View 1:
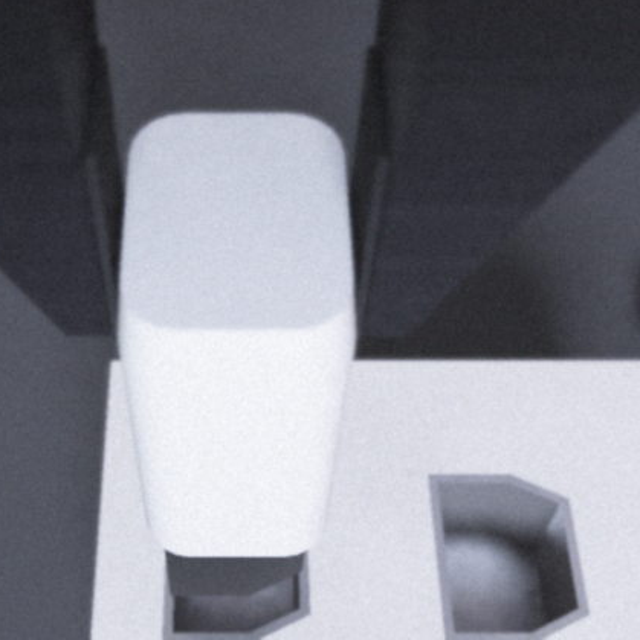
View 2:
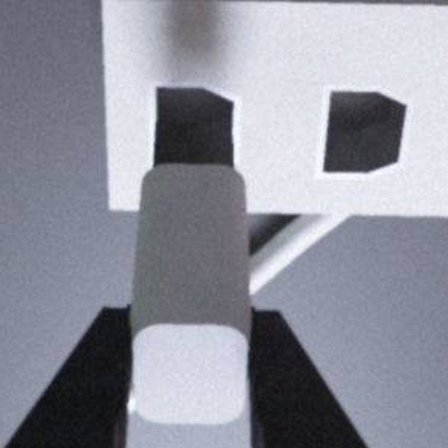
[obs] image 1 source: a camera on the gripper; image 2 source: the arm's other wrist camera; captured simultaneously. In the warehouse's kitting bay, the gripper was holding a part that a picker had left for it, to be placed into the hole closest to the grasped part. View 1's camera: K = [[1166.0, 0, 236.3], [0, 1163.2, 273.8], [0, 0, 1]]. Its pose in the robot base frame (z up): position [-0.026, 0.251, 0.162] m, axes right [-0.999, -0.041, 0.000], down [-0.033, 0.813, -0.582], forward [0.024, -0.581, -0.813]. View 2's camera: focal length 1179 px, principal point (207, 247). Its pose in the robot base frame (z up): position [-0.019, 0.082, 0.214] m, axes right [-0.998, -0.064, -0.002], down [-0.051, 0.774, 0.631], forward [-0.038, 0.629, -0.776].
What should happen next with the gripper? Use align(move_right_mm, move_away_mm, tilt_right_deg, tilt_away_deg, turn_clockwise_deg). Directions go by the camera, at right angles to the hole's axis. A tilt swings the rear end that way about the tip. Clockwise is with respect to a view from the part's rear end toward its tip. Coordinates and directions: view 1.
align(0.0, 0.0, 0, 0, 0)
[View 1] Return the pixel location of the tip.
(236, 517)
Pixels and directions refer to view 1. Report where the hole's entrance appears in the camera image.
(236, 555)
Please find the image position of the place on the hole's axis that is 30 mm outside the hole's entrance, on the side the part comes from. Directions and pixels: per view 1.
(236, 430)
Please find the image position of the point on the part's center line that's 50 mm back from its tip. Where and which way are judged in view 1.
(236, 230)
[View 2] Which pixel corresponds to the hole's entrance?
(194, 130)
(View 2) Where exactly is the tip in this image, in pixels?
(193, 163)
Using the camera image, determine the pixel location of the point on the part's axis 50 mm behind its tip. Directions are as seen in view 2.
(190, 366)
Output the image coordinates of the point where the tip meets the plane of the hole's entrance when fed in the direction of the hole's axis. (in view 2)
(194, 130)
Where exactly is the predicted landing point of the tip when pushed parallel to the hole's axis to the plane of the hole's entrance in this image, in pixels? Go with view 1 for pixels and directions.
(236, 555)
